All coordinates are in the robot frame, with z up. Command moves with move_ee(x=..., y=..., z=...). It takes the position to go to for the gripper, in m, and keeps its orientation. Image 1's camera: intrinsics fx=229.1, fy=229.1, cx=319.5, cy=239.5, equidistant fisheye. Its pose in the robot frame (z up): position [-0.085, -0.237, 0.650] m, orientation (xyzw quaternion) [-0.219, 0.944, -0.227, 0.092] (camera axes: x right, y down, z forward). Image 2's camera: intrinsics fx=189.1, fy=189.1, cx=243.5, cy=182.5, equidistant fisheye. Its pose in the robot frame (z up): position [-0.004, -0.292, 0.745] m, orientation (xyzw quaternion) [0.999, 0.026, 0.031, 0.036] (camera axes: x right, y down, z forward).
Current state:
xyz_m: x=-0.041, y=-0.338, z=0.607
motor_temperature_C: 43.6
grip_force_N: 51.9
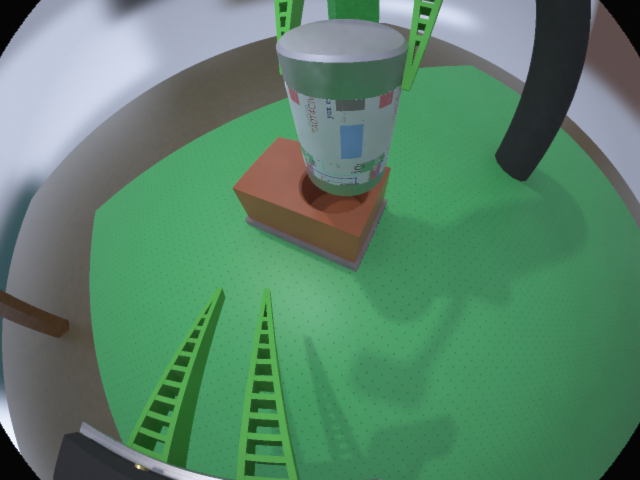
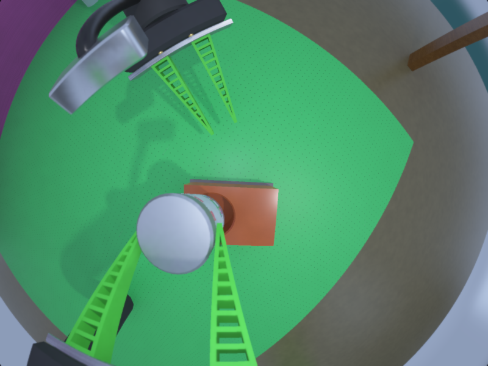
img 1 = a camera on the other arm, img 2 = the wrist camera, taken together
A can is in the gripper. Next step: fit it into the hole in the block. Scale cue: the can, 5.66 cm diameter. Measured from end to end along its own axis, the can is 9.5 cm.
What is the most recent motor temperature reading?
43.6 C
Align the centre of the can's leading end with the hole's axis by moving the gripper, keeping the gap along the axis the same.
move_ee(x=-0.031, y=-0.341, z=0.607)
